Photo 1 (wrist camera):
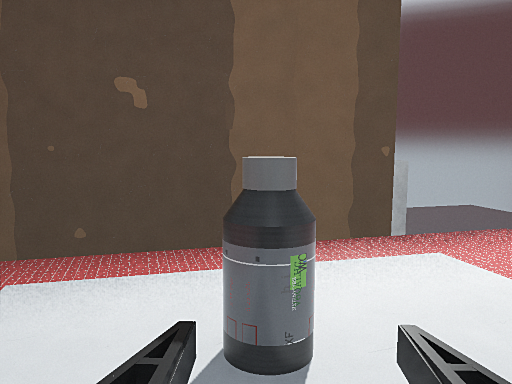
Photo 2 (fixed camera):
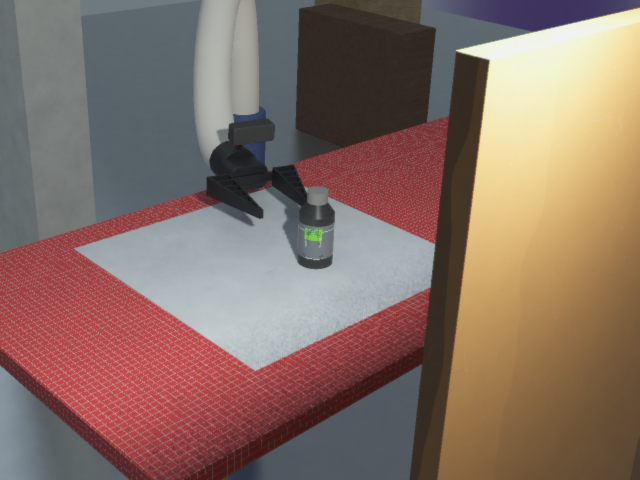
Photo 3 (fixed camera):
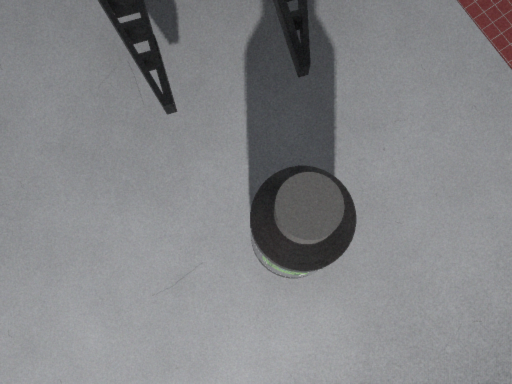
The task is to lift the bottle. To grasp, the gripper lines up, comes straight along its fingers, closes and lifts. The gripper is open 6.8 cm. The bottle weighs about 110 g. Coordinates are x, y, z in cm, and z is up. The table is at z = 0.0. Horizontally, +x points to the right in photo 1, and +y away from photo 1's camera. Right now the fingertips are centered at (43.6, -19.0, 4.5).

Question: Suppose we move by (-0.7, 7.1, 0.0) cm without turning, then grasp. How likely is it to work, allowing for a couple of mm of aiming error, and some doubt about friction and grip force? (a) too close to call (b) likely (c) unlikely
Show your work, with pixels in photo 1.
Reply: Open fingertips: (202, 274) and (335, 275)
Their height above the table: 4.5 cm
Way in: clear.
The fingers overlap it by 1.7 cm from their tips.
Width at the pads: 4.5 cm
Once gripped, the pads press on it about 20° from head-on.
Weight: about 110 g
Center of mass: (268, 270)
The pads can hold that.
Answer: b
